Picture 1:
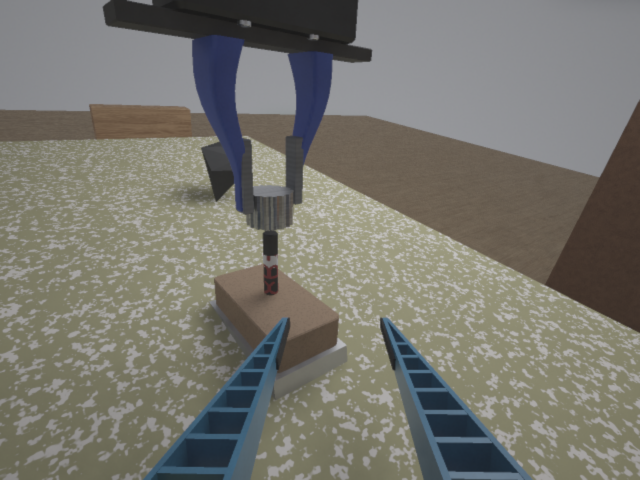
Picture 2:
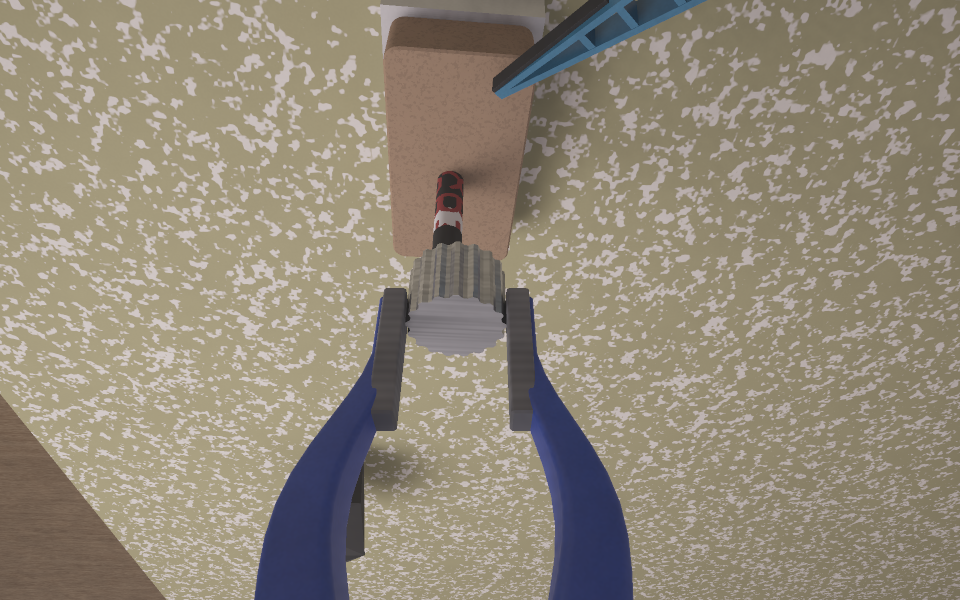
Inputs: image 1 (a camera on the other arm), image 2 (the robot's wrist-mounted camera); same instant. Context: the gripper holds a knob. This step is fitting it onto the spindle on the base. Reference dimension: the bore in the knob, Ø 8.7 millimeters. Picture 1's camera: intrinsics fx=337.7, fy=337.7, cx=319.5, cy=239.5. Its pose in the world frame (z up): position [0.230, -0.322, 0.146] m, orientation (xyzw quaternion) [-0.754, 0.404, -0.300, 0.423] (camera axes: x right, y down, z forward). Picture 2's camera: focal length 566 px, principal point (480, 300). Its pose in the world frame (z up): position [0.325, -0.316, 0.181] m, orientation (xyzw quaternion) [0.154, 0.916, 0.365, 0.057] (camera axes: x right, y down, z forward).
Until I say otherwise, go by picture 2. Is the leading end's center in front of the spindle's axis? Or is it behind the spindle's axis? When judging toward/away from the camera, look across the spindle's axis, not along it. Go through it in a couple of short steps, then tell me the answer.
Picture 2: leading end at (457, 275), spindle at (446, 266)
Picture 1: leading end at (269, 222), spindle at (270, 232)
Let g be the gap along the axis, d the offset away from picture 2's camera, and s the offset to the right in picture 2
s ≈ 3.3 mm
In picture 2 it looks 2.1 mm out along the axis: 0.73 g + 0.68 d - 0.01 s = 2.1
In picture 1 it looks 5.2 mm out along the axis: 0.93 g + 0.31 d - 0.18 s = 5.2
Solving: g = 8.1 mm, d = -5.5 mm
So: in front
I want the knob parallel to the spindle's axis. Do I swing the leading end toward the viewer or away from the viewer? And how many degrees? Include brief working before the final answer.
Leading end at (457, 275)
10 mm back along its center line: (456, 305)
If it were straight, that would be at (456, 305)
The difference has a component of 0.0 px away from the viewer
At about 2.55 px/mm, that's 0.0 / 2.55 = 0.0 mm
Its back end leans asin(0.0 / 10) = 0° that way
So: 0 deg
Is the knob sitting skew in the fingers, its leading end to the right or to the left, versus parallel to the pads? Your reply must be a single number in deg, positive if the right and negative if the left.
0
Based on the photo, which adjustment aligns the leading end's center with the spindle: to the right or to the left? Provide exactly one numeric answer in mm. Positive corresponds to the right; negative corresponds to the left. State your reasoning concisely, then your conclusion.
Leading end at (457, 275), spindle at (446, 266)
Gap along the axis ≈ 8.1 mm
Pushed straight on, it lands at (458, 253)
Its miss has a component of 12.0 px to the right
Scale that way ≈ 3.66 px/mm
Offset = 12.0 / 3.66 = 3.3 mm
So: -3.3
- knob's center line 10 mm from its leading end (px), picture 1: (269, 204)
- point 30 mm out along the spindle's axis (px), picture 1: (269, 178)
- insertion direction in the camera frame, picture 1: [-0.04, 0.92, 0.38]
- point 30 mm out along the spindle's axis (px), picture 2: (441, 356)
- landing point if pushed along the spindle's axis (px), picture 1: (270, 236)
